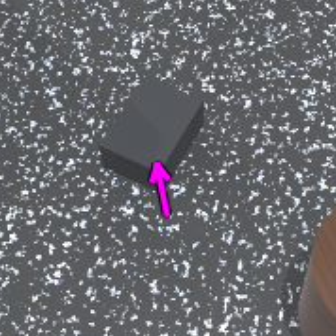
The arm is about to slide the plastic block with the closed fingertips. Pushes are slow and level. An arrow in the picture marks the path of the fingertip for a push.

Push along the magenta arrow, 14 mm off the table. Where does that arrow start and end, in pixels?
From [166, 214] to [157, 164]

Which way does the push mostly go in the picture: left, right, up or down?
up

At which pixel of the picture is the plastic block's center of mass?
[153, 134]

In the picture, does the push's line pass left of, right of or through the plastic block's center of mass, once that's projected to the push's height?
Through it

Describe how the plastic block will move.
It slides along with almost no turn.
